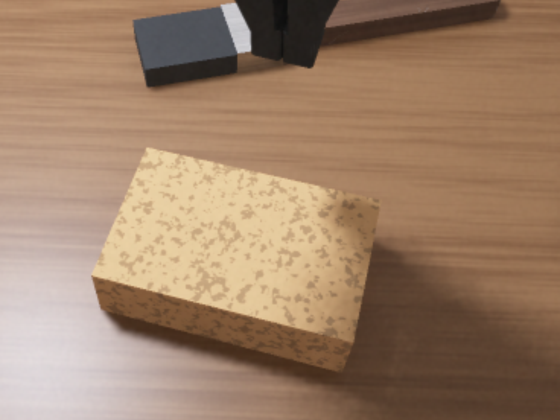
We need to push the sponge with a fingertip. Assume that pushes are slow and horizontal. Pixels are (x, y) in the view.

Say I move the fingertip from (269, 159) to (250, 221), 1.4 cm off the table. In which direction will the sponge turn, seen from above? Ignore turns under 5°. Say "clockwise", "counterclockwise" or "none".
none
